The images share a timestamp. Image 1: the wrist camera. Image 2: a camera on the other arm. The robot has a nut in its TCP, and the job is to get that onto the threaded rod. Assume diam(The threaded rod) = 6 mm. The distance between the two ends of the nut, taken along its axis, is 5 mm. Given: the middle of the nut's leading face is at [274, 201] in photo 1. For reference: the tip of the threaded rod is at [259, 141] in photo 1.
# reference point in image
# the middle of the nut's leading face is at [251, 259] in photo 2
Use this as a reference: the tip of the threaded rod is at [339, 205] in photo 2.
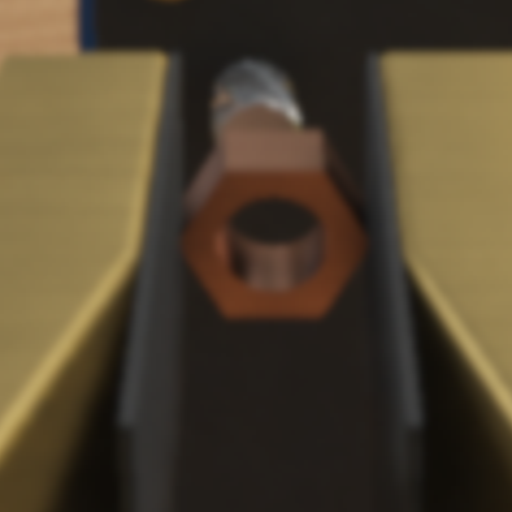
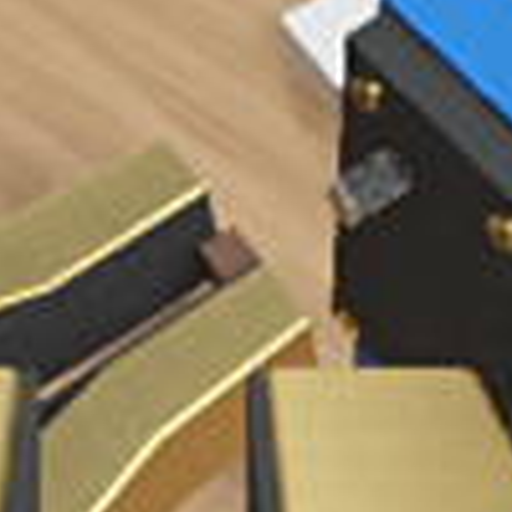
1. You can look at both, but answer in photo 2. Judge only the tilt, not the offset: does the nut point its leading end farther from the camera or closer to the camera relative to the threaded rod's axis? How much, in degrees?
8° closer
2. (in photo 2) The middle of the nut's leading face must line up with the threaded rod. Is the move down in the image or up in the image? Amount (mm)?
0 mm
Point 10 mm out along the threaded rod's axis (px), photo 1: [269, 195]
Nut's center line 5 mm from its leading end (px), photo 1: [273, 243]
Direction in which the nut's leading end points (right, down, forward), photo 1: [0.00, -0.37, 0.93]
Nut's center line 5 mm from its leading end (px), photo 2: [216, 281]
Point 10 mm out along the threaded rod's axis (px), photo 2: [275, 247]
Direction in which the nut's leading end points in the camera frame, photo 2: [0.83, -0.54, 0.15]
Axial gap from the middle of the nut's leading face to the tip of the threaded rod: 14 mm
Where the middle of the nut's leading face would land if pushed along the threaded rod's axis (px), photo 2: [339, 200]
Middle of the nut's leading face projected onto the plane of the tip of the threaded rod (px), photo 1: [259, 125]
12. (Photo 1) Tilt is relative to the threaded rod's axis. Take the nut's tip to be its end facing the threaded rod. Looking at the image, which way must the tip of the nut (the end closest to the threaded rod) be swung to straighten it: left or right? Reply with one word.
left
